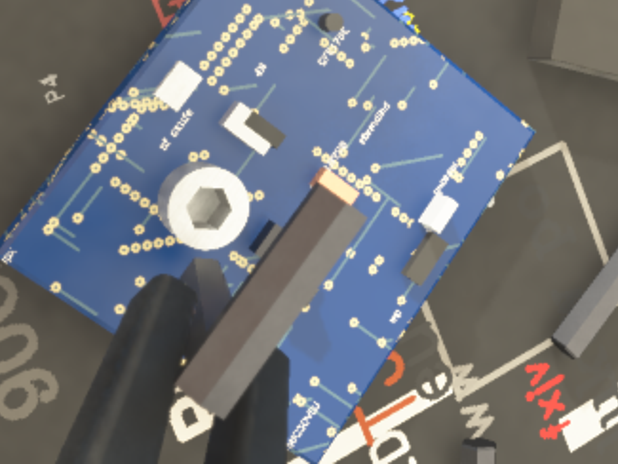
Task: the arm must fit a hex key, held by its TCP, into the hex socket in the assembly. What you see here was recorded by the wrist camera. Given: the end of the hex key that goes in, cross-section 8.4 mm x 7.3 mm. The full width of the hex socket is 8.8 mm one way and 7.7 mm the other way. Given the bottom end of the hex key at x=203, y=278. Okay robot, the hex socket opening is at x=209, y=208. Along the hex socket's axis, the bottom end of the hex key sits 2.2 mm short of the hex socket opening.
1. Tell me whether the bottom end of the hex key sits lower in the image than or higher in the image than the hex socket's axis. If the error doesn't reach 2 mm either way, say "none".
Lower
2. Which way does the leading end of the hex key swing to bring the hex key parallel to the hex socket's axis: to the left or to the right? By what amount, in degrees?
Left, 11 deg
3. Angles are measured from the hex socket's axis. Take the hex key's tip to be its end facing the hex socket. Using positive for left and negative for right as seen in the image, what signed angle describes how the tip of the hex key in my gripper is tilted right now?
-11°
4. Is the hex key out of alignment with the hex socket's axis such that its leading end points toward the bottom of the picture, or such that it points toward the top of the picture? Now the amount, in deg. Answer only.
Down, 3 deg
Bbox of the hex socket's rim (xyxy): [186, 186, 231, 230]
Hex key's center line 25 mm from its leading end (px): x=207, y=302
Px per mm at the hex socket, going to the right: 5.4
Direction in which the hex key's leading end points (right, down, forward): [-0.21, 0.08, 0.97]
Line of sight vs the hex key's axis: 9 deg
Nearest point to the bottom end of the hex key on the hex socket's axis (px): x=211, y=210
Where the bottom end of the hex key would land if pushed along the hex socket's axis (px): x=200, y=276
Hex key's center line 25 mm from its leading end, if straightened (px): x=236, y=308
